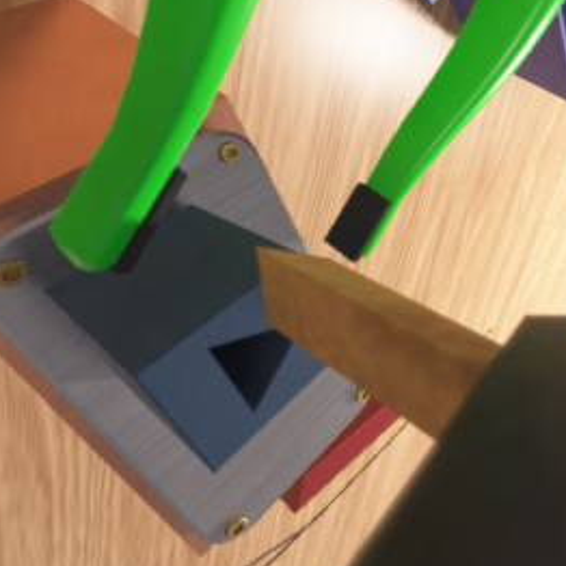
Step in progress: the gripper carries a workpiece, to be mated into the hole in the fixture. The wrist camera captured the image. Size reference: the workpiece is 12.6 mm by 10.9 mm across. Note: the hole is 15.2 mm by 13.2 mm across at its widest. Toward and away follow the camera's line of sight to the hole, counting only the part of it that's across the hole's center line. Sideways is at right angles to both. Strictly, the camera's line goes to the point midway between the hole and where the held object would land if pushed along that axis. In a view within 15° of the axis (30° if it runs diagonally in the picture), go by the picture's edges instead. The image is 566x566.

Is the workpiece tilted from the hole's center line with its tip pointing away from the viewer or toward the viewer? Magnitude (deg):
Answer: away, 1 degree

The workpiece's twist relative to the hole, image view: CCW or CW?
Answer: CW

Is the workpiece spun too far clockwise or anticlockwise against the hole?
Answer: clockwise

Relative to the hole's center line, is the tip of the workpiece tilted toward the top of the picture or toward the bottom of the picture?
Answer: up

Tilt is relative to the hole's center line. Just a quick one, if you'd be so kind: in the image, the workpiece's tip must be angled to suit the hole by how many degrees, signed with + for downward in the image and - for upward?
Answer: +2°
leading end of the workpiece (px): (286, 275)
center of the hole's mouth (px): (258, 359)
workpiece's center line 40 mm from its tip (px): (473, 384)
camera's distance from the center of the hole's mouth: 10.2 cm
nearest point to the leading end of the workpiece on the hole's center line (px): (266, 366)
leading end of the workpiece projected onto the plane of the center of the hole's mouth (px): (276, 271)
